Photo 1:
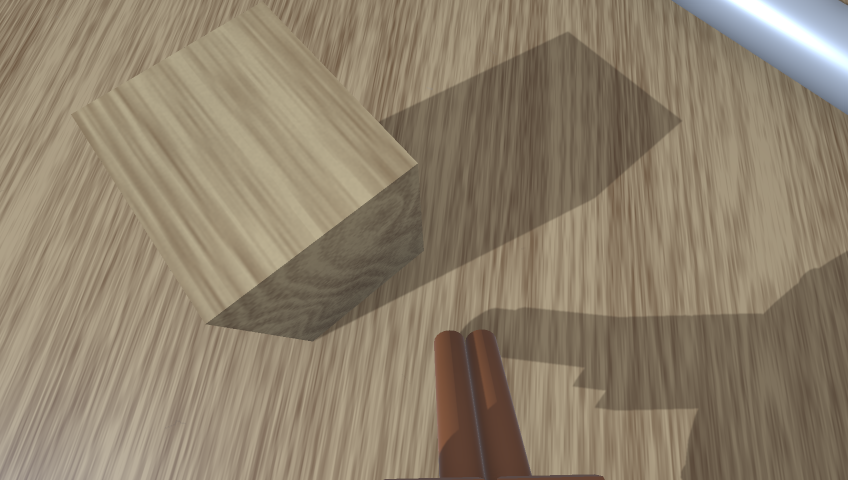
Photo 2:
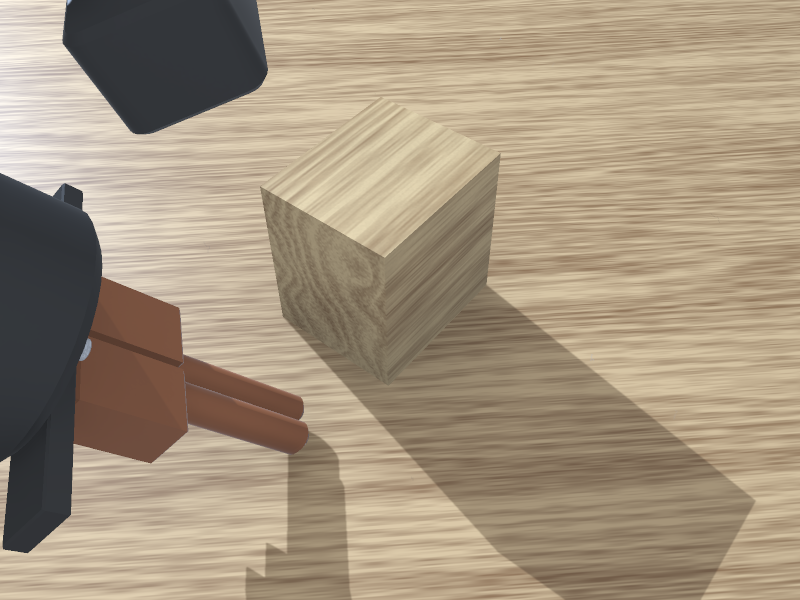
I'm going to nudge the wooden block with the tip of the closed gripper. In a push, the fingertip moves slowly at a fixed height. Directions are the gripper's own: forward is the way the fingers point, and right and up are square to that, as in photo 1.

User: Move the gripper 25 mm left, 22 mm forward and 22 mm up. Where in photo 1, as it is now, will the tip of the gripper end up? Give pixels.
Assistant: (380, 243)

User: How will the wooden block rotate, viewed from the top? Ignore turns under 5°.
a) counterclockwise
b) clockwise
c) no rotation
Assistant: a
